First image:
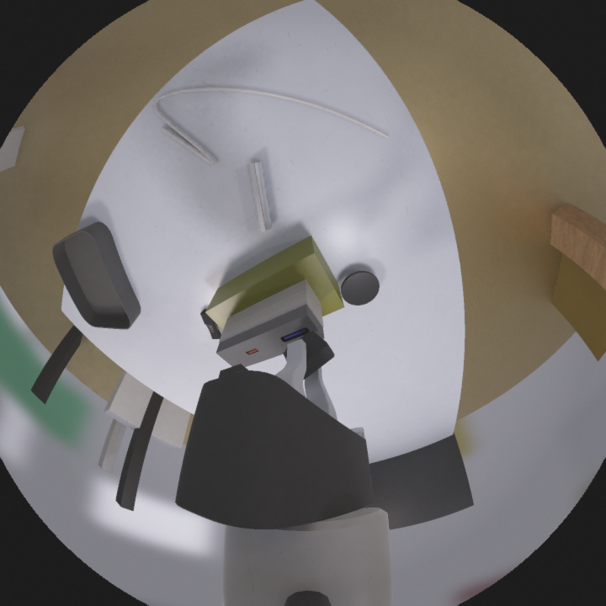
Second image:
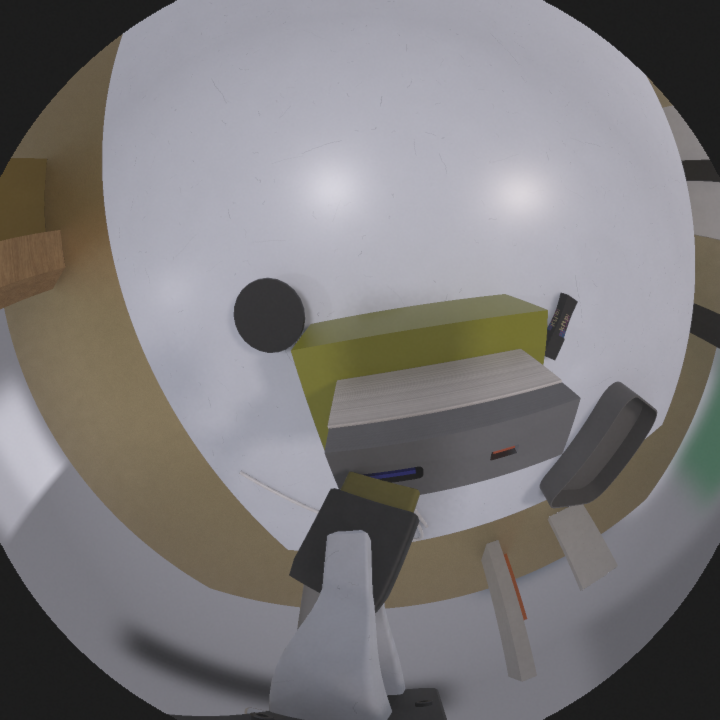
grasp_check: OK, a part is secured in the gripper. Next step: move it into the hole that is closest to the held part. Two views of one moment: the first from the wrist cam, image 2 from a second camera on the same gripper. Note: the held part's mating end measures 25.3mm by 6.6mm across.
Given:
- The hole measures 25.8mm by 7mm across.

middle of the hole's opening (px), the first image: [294, 335]
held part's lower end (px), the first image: [299, 343]
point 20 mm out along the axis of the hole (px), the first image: [294, 353]
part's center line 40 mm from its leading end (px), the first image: [313, 362]
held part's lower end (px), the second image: [383, 483]
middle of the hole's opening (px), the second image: [388, 477]
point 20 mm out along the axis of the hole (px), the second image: [392, 524]
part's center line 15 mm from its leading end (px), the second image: [366, 523]
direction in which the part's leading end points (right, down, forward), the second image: [0.39, -0.68, 0.63]
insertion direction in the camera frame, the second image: [0.02, -0.40, 0.92]
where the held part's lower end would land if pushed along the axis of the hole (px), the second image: [382, 469]
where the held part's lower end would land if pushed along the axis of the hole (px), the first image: [299, 337]

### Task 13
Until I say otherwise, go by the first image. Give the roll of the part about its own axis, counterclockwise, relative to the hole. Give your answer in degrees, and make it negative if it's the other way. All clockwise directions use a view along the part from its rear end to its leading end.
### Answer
1

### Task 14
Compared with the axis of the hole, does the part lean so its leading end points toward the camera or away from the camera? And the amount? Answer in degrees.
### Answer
away, 29 deg

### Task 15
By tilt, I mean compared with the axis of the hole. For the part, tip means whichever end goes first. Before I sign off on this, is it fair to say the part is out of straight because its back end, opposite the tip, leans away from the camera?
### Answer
No

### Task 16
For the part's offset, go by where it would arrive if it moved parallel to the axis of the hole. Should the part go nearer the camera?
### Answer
Yes

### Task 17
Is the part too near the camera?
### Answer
No

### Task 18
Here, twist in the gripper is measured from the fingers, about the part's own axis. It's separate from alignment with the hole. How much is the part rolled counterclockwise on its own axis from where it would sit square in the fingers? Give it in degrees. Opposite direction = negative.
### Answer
-4

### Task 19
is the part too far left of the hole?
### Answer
no

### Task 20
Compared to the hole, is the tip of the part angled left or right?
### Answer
Left.

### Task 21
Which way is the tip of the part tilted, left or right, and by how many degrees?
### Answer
Left, 13 degrees

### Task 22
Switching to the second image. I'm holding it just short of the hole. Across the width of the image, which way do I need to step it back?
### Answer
To the right.
